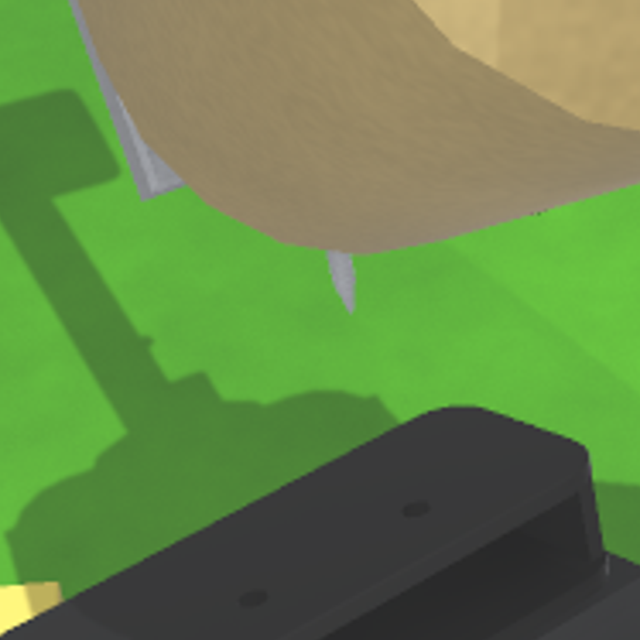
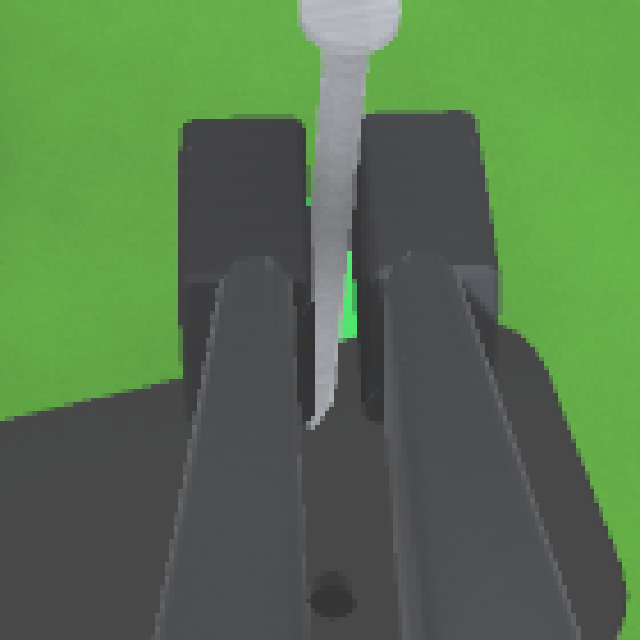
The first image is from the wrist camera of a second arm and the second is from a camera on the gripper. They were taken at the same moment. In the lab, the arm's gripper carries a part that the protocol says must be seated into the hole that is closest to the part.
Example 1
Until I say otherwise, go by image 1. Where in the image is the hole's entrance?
(416, 509)

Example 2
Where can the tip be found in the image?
(351, 313)

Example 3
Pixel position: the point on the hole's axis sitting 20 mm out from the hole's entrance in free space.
(387, 390)

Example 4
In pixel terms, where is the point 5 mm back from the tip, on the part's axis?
(343, 279)

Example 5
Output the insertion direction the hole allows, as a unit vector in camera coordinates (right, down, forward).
[0.25, 0.80, 0.55]

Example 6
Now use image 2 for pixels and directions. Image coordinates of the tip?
(312, 426)

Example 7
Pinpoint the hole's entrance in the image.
(332, 595)

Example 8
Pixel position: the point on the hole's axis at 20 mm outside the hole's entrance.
(334, 508)

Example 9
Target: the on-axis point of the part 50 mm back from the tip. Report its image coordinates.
(347, 40)

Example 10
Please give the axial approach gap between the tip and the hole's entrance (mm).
32.1 mm

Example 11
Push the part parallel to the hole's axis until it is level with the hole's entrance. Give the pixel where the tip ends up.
(311, 575)

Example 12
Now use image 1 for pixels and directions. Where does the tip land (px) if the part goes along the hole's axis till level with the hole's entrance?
(399, 509)

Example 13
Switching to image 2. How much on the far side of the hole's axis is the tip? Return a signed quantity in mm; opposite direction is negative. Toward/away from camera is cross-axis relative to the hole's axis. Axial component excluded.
2.0

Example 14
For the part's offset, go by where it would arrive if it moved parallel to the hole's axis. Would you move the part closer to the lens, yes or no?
Yes

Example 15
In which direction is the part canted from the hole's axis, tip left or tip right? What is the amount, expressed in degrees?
left, 2.6 degrees

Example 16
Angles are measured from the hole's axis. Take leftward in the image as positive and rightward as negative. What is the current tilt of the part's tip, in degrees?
2.6°

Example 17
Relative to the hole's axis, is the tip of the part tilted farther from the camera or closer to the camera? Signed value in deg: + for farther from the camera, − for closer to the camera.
-5.4

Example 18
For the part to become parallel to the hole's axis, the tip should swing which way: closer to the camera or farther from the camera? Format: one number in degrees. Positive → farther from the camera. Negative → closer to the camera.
5.4

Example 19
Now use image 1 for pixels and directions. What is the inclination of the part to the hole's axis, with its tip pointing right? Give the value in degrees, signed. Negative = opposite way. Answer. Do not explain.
-1.3

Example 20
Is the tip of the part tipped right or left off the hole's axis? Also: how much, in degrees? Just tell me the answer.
left, 1.3 degrees

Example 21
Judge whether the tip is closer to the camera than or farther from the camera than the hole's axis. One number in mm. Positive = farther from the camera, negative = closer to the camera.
1.5
